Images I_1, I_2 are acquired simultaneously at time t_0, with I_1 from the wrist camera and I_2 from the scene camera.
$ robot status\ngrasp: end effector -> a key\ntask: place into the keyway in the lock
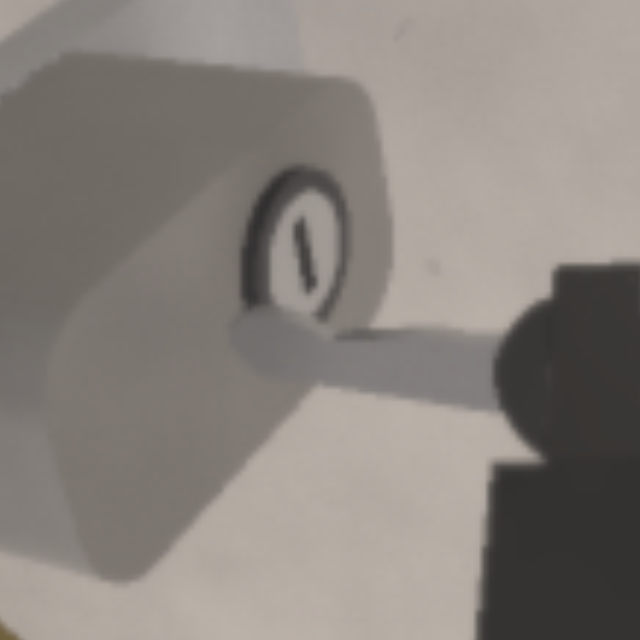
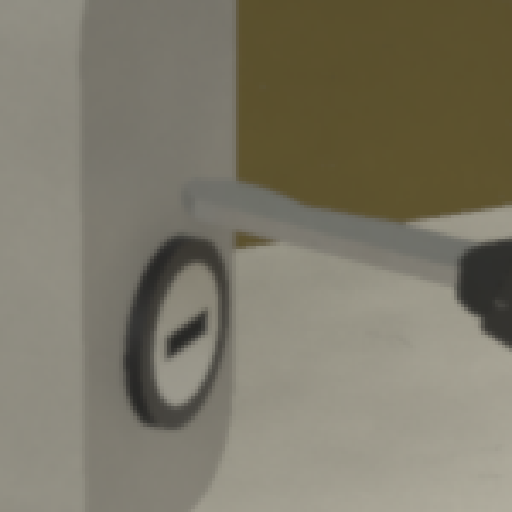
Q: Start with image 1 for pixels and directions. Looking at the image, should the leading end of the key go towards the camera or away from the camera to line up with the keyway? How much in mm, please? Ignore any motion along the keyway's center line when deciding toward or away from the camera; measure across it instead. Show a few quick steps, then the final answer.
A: Image 1: tip at [233, 332], keyway at [304, 256]
Image 2: tip at [187, 190], keyway at [186, 334]
Let g be the gap along the axis, d the offset away from image 1's camera, and s the offset downward in image 1
s ≈ 9.6 mm
In image 1 it looks -6.3 mm out along the axis: 0.86 g + 0.51 d - 0.01 s = -6.3
In image 2 it looks -14.2 mm across the axis (down is positive): 0.97 d - 0.23 s = -14.2
Solving: g = 0.1 mm, d = -12.4 mm
Final answer: away, 12.4 mm
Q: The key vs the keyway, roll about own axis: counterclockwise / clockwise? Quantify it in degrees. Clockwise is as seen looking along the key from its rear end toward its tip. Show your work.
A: Across its tip, its midline runs from [231, 322] to [235, 343]
Matched to the keyway, that would run from [231, 322] to [235, 342]
So it's rolled about 2° clockwise
Final answer: clockwise, 2°
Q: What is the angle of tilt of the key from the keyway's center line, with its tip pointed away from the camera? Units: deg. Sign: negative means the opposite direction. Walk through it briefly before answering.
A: If it were straight, the key would be seen about 57° from end-on
It's seen about 62° from end-on
Its rear end leans 62 - 57 = 5° away from the camera, so its tip points towards the camera
Final answer: -5
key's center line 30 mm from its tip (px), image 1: [491, 371]
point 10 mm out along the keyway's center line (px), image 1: [380, 268]
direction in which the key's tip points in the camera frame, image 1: [-0.95, -0.15, 0.26]
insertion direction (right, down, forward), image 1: [-0.93, -0.18, 0.33]
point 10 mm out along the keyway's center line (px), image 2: [274, 350]
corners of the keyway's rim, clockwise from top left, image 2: [165, 336], [207, 307], [207, 332], [165, 362]
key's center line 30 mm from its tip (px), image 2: [458, 262]
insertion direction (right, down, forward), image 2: [-0.90, -0.19, 0.38]
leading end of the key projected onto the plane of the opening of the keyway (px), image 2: [185, 190]
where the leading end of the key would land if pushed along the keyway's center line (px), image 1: [231, 332]
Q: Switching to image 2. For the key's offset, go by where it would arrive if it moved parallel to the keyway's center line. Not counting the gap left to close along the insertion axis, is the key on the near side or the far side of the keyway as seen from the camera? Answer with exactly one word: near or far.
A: near
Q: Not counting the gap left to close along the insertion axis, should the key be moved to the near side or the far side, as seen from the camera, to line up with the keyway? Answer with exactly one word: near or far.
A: far
